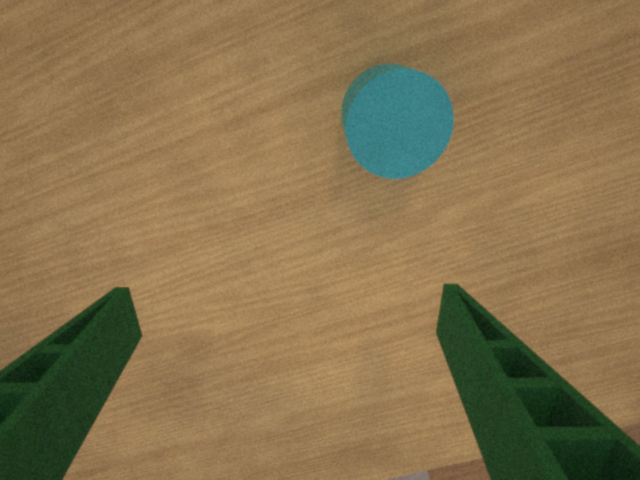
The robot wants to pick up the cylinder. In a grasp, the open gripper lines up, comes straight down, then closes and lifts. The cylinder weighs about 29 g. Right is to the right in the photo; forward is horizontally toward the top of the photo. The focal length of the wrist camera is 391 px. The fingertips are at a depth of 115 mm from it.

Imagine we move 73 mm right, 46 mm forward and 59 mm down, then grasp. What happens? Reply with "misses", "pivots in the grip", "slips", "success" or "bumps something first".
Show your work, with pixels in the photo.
Open fingertips: [371, 115] and [609, 112]
Their height above the table: 16 mm
Way in: a finger hits the cylinder at [365, 95].
Answer: bumps something first
